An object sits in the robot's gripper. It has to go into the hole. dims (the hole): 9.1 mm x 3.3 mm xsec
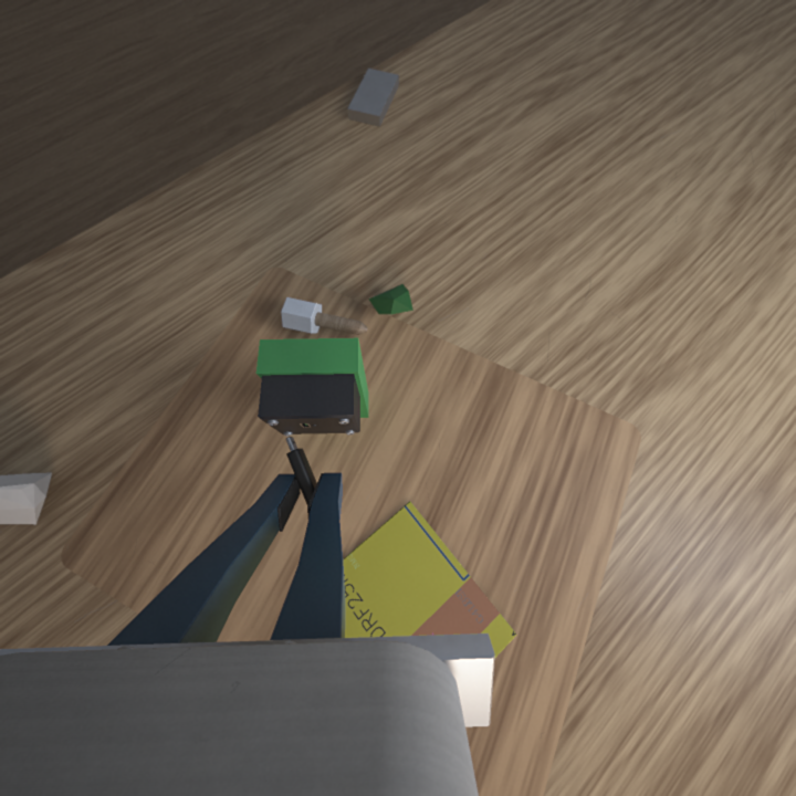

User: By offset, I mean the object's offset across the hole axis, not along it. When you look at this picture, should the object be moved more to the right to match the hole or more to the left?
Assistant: right

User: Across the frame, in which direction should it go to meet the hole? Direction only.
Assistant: right

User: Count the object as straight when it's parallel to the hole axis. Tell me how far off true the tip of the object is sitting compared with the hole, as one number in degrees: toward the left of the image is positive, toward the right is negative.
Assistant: 25°

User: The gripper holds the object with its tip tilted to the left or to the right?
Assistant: The tip is tilted to the left.

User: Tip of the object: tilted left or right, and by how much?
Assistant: Left by 25°
